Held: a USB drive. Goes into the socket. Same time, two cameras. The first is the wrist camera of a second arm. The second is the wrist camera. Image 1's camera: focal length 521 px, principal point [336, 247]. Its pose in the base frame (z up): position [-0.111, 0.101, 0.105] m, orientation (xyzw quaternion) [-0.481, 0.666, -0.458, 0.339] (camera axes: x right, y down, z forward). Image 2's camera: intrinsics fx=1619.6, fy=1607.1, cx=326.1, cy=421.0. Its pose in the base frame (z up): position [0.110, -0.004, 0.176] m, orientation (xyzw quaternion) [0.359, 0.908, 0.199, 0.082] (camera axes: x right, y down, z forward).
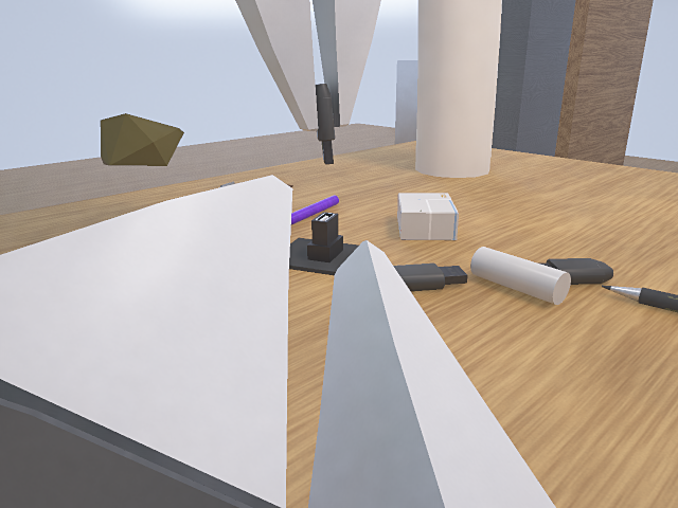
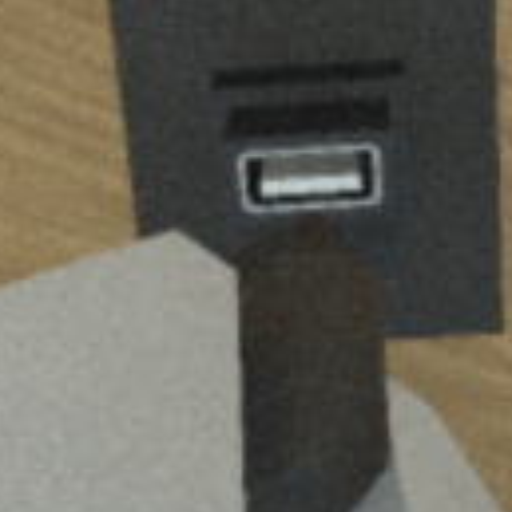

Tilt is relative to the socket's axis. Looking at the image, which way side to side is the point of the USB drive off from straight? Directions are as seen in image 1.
Right

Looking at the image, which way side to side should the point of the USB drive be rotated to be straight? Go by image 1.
Left

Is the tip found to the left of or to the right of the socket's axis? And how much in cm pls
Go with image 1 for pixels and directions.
right, 0.23 cm

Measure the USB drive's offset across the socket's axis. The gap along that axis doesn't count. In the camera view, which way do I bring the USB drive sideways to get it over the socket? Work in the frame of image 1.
To the left

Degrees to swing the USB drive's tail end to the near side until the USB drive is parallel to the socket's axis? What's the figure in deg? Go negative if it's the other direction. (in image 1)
2

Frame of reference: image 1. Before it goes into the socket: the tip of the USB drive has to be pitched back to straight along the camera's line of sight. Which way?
Away from the lens

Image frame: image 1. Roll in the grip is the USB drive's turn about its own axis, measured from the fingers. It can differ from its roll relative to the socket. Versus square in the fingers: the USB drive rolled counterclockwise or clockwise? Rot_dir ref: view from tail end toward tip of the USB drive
clockwise

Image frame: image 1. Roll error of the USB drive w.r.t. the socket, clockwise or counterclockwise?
counterclockwise

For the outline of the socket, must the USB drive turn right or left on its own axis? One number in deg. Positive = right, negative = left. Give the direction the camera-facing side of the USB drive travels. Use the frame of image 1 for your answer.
-27

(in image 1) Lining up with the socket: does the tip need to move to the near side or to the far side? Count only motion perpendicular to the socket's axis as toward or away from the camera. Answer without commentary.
near side

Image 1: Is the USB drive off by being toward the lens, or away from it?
Away from the lens, 2.0 mm.
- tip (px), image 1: [328, 162]
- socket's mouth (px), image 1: [325, 216]
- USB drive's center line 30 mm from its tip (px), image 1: [322, 102]
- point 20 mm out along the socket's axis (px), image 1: [324, 179]
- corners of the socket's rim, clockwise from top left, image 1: [316, 219], [325, 213], [333, 214], [325, 220]
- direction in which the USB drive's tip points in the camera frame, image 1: [0.10, 0.94, 0.32]
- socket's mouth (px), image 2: [310, 178]
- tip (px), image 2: [269, 264]
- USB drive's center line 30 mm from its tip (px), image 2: [255, 457]
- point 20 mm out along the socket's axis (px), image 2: [306, 244]
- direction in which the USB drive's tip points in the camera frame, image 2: [0.00, -0.50, 0.86]
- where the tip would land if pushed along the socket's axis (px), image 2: [280, 167]
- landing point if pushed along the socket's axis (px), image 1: [329, 215]

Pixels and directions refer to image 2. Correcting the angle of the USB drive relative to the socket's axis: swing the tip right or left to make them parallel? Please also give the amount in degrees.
right, 1 deg
